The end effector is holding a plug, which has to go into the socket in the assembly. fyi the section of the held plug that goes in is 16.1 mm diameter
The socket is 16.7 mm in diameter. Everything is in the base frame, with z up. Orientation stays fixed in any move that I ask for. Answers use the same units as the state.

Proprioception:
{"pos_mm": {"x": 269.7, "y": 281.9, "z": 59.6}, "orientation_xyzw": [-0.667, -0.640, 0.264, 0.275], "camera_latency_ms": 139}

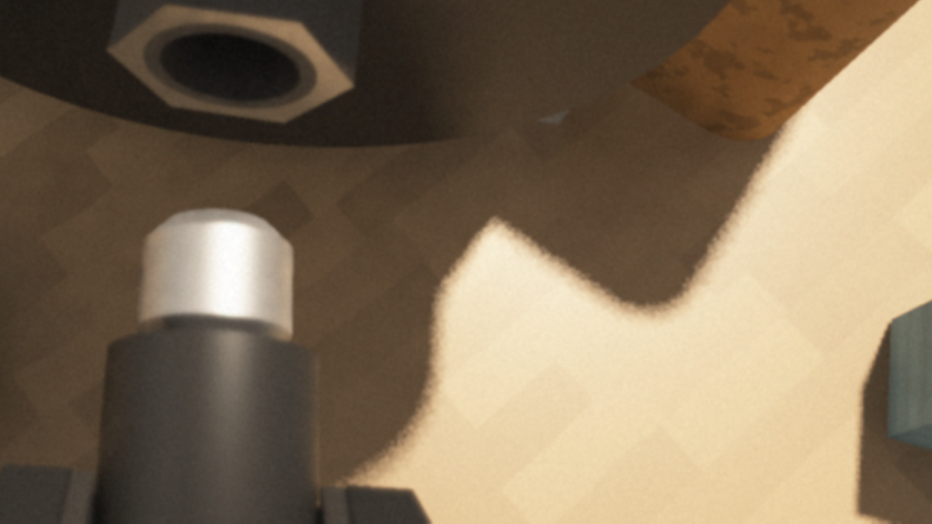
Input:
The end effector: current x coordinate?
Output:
269.7
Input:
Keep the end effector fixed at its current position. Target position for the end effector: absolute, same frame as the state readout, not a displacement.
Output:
{"x": 269.7, "y": 281.9, "z": 59.6}
